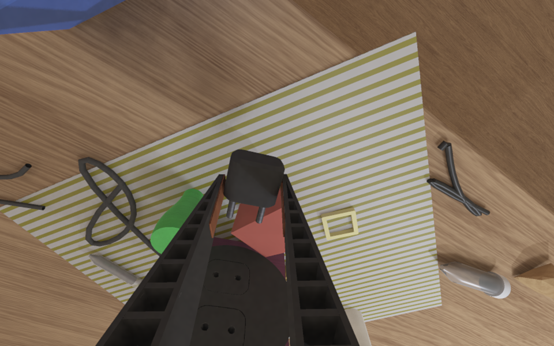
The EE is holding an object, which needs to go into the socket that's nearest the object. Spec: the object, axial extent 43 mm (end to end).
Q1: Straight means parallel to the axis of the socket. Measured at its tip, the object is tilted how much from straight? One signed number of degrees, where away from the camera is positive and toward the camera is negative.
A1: -11°
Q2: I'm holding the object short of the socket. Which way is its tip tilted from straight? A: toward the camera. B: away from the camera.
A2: A
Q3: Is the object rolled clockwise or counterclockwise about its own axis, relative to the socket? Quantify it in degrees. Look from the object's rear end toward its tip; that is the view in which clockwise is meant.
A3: 0°
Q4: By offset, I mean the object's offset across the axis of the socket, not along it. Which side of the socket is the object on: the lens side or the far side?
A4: the lens side
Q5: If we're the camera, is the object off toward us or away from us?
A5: toward us
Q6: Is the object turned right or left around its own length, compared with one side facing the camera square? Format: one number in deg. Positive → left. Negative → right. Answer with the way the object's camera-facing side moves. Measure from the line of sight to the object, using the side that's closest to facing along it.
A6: -4
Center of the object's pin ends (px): (244, 219)
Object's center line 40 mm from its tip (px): (257, 162)
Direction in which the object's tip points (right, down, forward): [-0.25, 0.91, 0.34]
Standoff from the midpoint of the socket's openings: 82 mm
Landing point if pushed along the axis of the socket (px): (224, 292)
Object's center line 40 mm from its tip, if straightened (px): (258, 167)
